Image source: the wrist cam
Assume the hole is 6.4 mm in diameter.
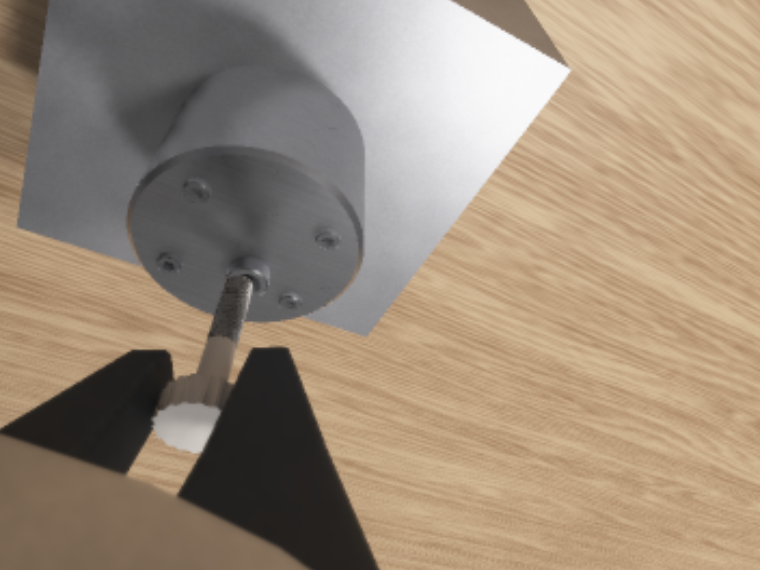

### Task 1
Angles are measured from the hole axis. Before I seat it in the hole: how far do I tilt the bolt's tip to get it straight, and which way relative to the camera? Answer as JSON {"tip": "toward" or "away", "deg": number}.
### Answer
{"tip": "toward", "deg": 3}

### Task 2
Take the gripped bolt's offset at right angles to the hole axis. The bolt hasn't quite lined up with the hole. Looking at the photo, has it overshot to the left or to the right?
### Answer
It has overshot to the left.

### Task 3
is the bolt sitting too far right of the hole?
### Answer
no

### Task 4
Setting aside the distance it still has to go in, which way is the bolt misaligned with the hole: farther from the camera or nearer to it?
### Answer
Nearer

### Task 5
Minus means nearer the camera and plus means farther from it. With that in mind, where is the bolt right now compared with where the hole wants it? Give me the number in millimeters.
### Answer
-4.6 mm

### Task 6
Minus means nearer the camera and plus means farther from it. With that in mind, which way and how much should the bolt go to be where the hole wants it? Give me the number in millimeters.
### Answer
+4.6 mm
